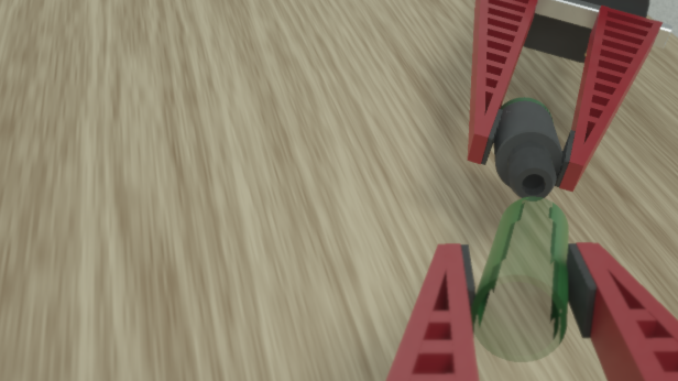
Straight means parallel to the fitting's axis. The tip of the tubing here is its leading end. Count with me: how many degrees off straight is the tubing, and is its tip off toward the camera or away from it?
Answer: 11 degrees, away from the camera.
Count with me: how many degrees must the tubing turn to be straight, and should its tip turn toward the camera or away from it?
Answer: 11 degrees, toward the camera.
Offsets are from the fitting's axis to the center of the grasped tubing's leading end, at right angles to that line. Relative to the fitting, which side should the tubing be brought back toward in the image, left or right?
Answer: Right
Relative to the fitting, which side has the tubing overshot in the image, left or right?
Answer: Left
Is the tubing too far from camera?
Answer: No
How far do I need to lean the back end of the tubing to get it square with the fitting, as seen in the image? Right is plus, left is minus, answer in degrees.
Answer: 6°
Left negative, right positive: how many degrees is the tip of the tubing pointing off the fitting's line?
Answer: 6°
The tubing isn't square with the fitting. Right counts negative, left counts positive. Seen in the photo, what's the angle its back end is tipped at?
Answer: 6°
